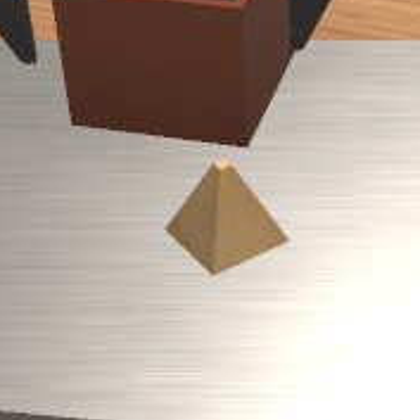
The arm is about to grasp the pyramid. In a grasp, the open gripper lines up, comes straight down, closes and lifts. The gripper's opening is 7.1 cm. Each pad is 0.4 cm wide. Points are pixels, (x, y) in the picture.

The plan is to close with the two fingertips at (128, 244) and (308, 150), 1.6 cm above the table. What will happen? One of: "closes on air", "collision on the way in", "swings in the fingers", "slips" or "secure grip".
secure grip
